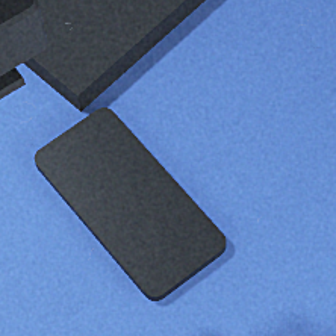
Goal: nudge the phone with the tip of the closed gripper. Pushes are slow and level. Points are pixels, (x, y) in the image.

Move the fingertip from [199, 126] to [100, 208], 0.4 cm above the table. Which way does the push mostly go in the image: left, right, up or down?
left

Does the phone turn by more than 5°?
Yes
